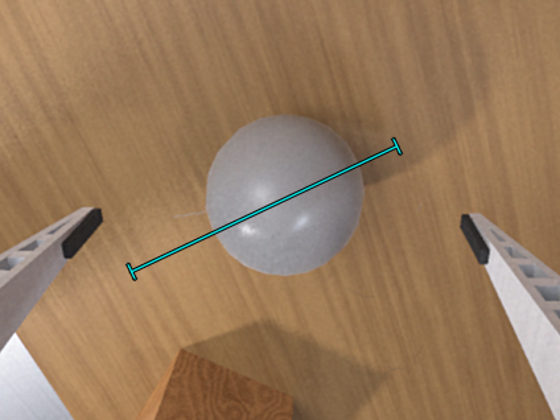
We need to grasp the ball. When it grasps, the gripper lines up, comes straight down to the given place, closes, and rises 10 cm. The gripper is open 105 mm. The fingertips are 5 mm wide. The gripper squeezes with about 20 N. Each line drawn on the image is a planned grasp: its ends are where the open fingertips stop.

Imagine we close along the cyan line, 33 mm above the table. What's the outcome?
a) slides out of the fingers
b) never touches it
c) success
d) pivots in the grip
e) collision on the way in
c
